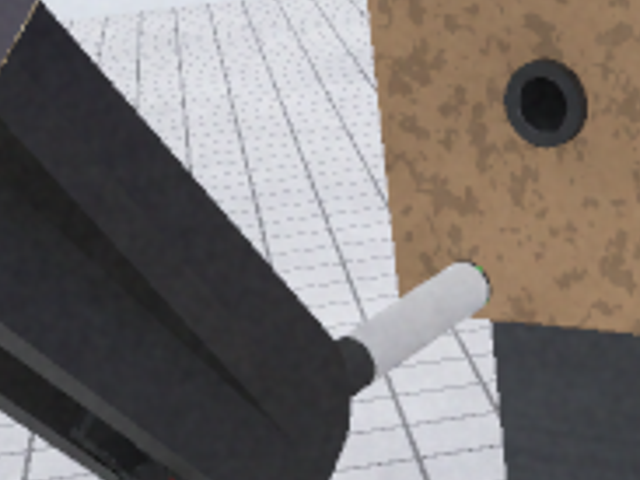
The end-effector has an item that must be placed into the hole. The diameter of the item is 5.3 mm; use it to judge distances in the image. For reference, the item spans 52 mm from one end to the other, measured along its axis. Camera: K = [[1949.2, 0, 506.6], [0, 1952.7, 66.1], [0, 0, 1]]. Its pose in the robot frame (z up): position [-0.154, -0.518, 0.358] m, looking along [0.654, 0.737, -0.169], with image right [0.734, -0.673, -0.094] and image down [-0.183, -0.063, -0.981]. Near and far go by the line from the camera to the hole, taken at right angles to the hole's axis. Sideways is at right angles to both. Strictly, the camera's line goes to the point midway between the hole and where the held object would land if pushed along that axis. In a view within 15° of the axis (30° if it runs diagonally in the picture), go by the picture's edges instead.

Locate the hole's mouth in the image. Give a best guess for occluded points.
[541, 105]

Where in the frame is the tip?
[472, 282]

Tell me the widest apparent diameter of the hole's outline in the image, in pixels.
56 px

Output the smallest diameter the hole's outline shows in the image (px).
46 px

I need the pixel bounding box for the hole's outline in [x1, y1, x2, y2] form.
[517, 77, 565, 132]

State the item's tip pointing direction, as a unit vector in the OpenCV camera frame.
[0.52, -0.27, 0.81]

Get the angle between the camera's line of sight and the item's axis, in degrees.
39.8°

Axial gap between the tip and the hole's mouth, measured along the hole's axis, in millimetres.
16.3 mm

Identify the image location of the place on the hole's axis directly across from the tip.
[458, 139]

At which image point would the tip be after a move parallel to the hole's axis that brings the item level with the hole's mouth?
[554, 239]

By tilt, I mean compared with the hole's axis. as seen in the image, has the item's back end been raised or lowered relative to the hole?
it's been lowered.

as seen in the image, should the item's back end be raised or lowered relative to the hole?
it should be raised.

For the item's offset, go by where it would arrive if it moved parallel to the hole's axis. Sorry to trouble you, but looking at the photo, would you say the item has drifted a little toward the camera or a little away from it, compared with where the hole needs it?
away

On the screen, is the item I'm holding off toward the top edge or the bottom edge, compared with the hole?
bottom

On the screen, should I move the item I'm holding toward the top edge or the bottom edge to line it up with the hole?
top

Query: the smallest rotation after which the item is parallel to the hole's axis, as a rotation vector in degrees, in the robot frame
[-1, 4, 0]

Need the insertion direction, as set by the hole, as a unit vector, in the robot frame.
[0.96, 0.27, 0.00]

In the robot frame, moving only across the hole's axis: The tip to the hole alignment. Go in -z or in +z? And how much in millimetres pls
+z, 15.0 mm

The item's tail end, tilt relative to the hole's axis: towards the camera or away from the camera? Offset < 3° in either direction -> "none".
none
